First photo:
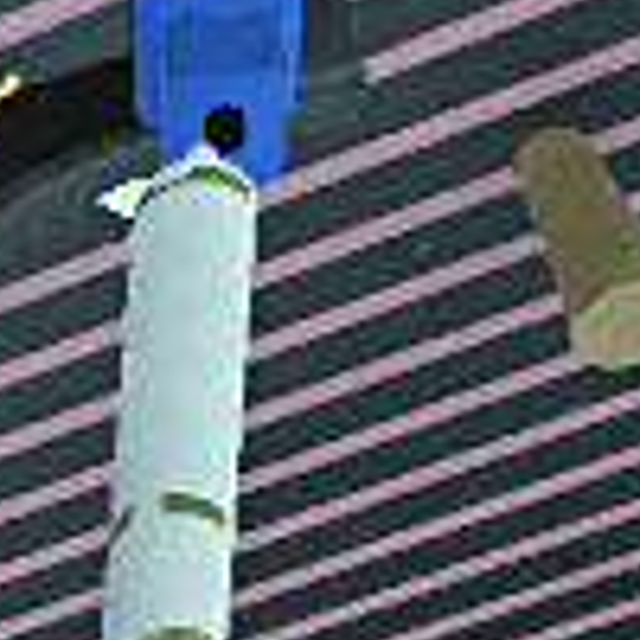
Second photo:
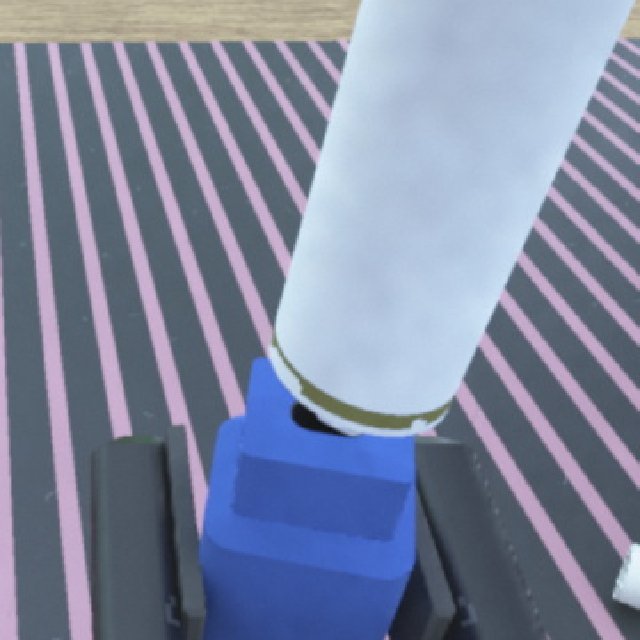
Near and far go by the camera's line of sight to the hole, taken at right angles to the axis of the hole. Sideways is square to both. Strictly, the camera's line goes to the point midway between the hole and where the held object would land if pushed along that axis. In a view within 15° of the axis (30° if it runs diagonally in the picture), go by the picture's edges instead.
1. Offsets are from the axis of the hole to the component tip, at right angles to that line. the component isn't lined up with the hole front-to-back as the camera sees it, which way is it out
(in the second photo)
forward, toward the camera

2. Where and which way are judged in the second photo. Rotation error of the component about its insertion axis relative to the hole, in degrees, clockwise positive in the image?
+21

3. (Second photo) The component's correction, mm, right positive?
-0.6 mm

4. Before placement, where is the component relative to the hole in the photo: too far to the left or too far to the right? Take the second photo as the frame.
It's too far to the right.

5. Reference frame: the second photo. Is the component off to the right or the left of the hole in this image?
The right

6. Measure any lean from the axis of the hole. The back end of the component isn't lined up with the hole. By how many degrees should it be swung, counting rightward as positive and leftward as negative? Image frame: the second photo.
-3°

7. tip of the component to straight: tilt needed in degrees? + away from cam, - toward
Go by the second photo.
-7°
